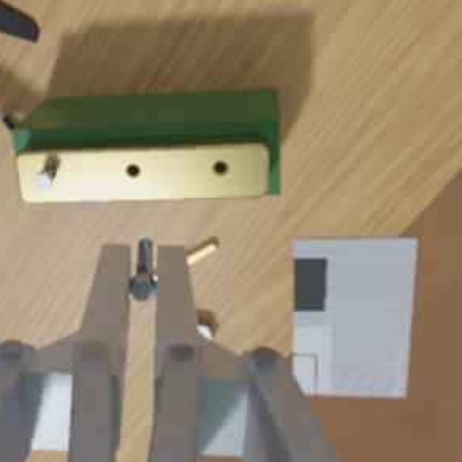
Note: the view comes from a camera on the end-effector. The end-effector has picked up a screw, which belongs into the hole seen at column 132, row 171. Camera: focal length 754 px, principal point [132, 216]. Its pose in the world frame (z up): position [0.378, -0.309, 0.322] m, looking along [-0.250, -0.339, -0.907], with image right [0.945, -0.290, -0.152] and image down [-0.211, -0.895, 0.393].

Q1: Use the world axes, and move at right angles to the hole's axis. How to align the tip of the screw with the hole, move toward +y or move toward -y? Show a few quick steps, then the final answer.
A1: Move to the right ≈ -11.6 mm, along [0.80, -0.60, 0.00]
Move away from the viewer ≈ 15.0 mm, along [-0.60, -0.80, 0.00]
y: -11.6 × -0.6 + 15.0 × -0.8 = -5.0 mm
=> -y

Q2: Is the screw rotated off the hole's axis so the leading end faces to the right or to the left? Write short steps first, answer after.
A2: Leading end at [145, 243]
20 mm back along its center line: [143, 285]
If it were straight, that would be at [133, 280]
The difference has a component of 10.7 px to the right
At about 4.24 px/mm, that's 10.7 / 4.24 = 2.5 mm
Its rear end leans asin(2.5 / 20) = 7° that way, so its leading end points to the left
=> left

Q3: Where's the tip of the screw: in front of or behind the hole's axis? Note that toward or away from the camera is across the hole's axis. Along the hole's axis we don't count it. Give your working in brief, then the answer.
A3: Leading end at [145, 243], hole at [132, 171]
Gap along the axis ≈ 82.1 mm
Pushed straight in, it lands at [176, 146]
Its miss has a component of 38.9 px toward the viewer
Scale that way ≈ 2.59 px/mm
Offset = 38.9 / 2.59 = 15.0 mm
=> in front

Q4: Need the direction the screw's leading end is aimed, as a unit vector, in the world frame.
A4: [-0.09, 0.10, -0.99]

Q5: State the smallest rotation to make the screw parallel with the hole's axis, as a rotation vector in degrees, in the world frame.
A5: [-5, -5, 0]

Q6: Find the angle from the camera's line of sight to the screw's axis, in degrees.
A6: 29

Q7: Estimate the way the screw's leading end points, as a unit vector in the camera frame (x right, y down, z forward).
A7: [0.04, -0.46, 0.89]
